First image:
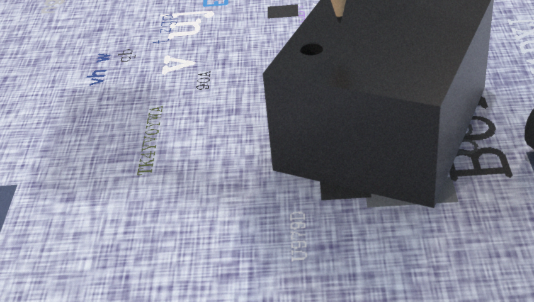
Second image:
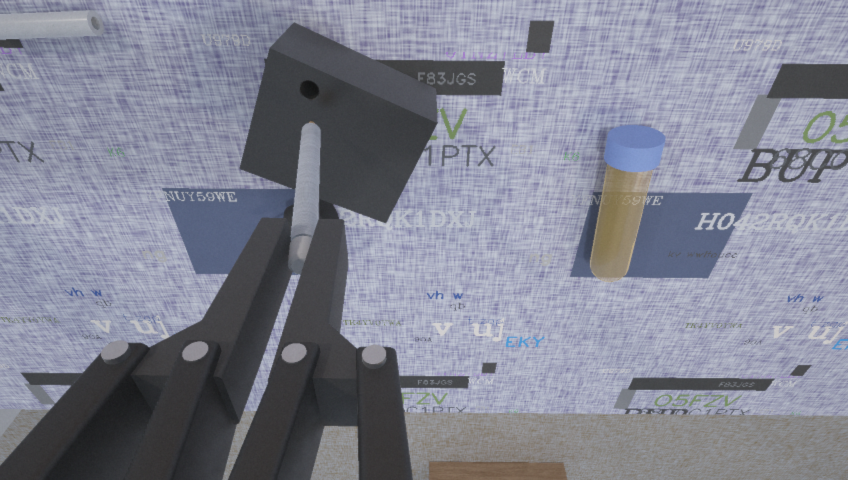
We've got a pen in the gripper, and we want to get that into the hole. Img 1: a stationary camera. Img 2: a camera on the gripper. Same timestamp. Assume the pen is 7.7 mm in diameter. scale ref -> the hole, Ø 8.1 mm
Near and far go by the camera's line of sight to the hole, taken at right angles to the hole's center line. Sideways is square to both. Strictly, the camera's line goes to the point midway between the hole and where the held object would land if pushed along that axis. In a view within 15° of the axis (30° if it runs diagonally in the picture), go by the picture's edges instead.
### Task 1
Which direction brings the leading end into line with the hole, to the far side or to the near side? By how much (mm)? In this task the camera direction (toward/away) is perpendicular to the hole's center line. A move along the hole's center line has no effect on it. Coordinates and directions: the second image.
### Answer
8.0 mm to the near side

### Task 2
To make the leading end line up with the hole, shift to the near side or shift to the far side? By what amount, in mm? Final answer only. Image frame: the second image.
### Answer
8.0 mm to the near side

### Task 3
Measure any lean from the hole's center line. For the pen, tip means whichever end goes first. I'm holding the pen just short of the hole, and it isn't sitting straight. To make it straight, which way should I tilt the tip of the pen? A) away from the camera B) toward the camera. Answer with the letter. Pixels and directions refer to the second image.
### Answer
B

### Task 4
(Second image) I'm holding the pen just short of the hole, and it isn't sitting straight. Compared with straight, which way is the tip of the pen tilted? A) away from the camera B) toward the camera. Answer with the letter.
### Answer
A

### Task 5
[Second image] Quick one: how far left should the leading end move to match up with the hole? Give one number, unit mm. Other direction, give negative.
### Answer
6.8

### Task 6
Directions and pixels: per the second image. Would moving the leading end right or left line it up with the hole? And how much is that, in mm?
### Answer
6.8 mm left

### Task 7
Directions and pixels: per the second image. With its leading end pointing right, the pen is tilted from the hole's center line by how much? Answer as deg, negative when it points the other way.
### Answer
-7.9

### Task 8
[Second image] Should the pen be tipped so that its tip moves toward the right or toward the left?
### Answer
Its tip should move toward the right.
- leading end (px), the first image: (339, 22)
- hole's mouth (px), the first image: (311, 48)
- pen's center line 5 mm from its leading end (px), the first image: (338, 9)
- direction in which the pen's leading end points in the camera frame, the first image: [0.09, 0.87, 0.49]
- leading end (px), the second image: (311, 121)
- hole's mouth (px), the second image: (309, 90)
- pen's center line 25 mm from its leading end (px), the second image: (310, 146)
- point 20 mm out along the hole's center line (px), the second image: (299, 108)
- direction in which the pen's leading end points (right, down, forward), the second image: [-0.16, -0.60, 0.78]
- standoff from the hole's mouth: 8.9 mm
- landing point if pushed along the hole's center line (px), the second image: (315, 113)
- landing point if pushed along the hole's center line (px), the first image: (340, 44)

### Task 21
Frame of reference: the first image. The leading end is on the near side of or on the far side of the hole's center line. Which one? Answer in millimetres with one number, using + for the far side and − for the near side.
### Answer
1.8

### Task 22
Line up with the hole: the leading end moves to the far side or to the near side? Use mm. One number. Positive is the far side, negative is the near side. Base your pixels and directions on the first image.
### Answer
-1.8

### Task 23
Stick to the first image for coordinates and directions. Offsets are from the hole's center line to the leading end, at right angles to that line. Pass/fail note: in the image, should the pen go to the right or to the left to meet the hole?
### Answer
To the left

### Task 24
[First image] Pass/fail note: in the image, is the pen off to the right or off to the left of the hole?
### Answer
Off to the right
